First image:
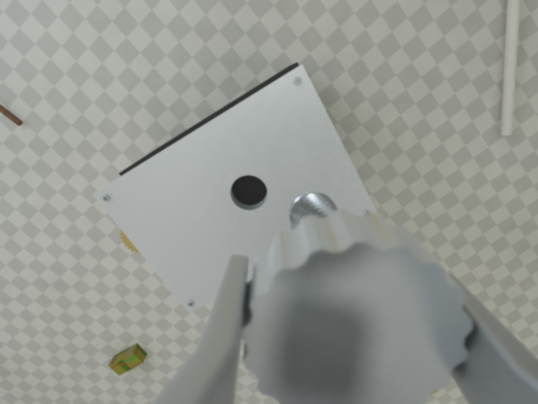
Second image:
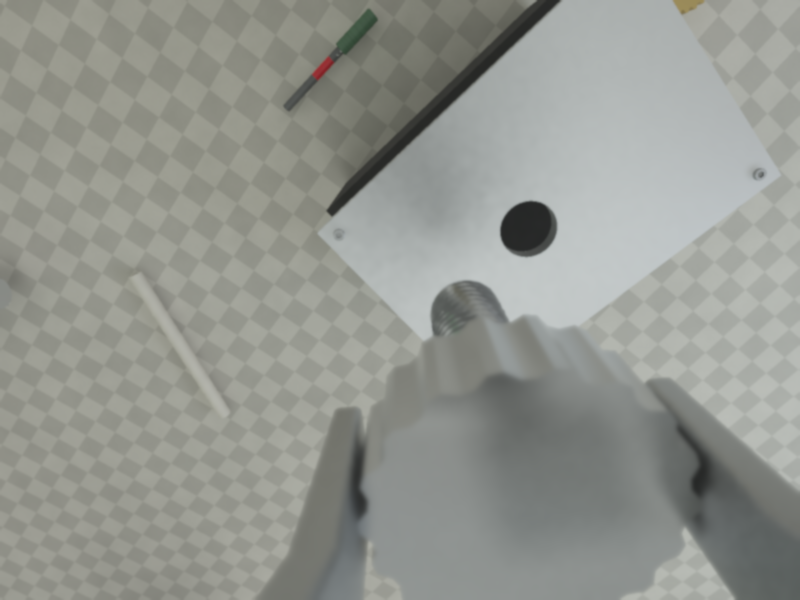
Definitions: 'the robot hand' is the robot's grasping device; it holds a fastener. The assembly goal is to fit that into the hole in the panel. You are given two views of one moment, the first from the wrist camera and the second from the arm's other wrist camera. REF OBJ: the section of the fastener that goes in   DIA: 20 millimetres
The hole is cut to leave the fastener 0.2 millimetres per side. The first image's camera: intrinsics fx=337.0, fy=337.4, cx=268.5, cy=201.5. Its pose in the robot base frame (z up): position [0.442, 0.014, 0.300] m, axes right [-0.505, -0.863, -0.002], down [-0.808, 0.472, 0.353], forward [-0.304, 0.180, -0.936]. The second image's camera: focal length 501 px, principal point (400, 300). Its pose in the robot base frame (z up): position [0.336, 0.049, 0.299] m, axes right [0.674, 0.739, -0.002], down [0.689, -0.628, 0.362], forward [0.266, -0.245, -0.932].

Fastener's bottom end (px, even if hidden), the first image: (312, 212)
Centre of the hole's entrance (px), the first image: (248, 193)
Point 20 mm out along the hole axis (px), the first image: (246, 206)
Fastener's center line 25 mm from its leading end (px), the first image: (321, 239)
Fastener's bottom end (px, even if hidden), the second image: (464, 311)
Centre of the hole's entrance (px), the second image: (528, 229)
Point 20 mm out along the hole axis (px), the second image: (543, 244)
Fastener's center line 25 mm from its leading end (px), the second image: (477, 354)
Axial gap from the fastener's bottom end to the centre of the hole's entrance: 45 mm
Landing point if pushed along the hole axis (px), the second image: (450, 264)
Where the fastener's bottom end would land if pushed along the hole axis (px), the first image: (302, 181)

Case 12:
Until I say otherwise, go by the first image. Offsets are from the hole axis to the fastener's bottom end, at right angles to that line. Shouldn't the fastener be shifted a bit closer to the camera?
No

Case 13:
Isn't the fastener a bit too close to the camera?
Yes
